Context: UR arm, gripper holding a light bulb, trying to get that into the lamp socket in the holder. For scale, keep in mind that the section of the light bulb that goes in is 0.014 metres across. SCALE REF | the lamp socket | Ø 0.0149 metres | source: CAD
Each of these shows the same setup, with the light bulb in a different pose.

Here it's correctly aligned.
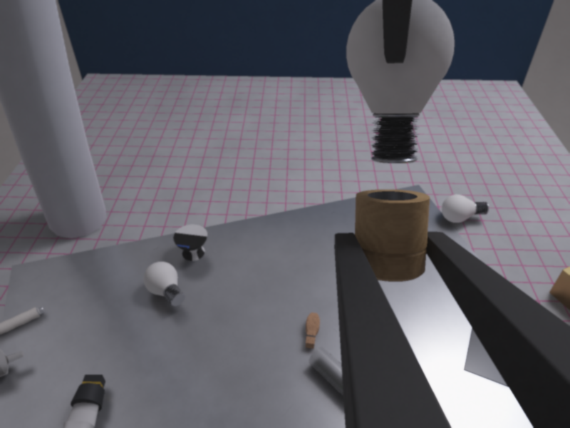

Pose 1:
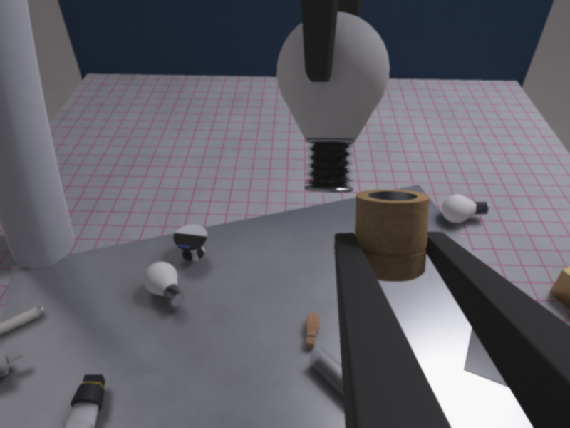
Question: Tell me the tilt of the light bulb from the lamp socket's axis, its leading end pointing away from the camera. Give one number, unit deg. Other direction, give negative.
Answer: -6
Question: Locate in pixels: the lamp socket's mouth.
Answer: [392, 195]

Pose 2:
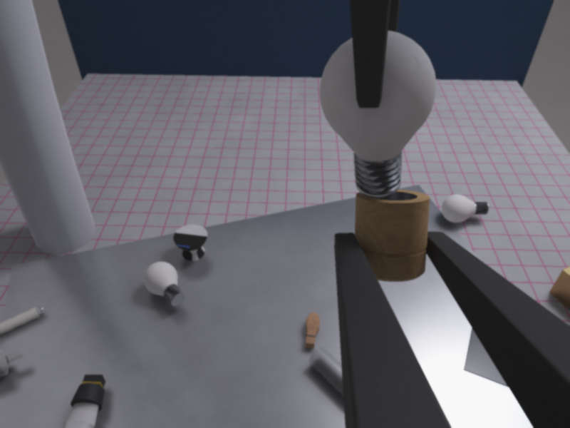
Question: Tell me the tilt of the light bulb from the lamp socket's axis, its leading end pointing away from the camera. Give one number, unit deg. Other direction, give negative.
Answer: 31
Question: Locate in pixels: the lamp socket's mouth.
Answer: [392, 195]
